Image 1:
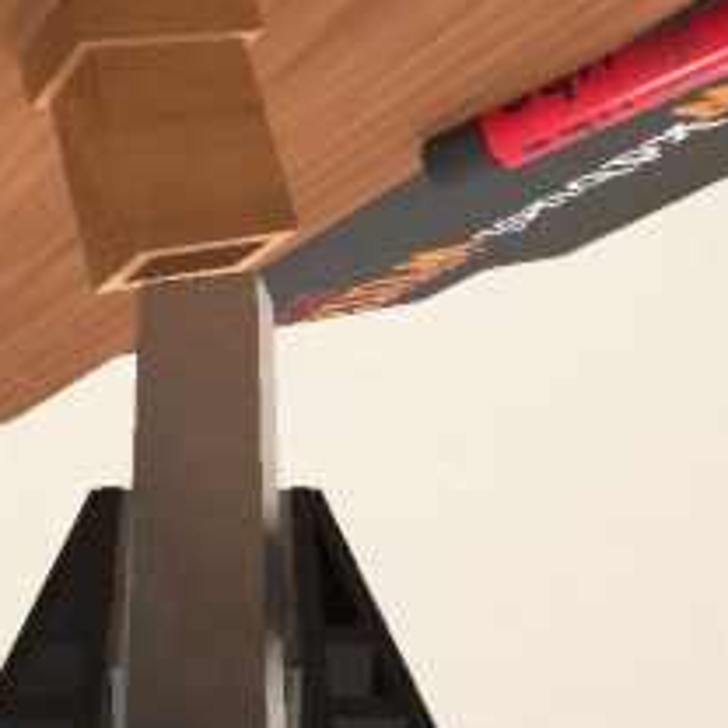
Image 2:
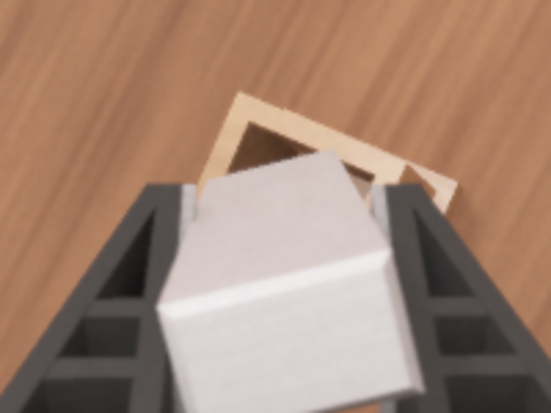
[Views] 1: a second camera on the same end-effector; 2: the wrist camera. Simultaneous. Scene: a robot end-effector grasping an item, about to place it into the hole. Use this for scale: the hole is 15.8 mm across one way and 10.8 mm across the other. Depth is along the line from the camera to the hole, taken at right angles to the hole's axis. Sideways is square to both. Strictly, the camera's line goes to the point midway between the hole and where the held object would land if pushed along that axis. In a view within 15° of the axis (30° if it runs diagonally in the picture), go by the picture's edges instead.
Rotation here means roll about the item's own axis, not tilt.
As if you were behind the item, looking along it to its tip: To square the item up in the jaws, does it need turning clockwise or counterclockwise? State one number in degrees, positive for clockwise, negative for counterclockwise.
14

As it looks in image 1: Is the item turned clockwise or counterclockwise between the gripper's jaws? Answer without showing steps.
Counterclockwise

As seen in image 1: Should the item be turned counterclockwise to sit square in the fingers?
No

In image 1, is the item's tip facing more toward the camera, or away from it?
Away

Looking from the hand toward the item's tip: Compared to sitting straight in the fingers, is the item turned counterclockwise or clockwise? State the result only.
Counterclockwise
